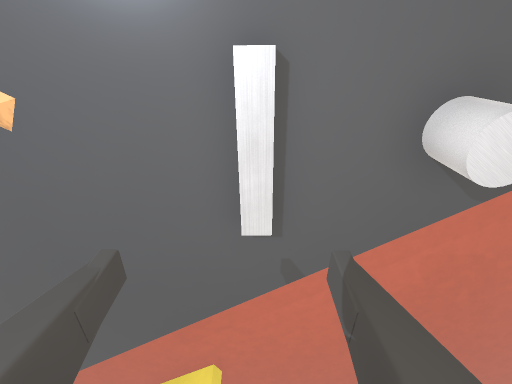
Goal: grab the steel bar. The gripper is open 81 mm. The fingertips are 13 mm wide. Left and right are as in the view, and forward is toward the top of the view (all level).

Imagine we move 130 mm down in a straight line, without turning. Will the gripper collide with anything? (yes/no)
no
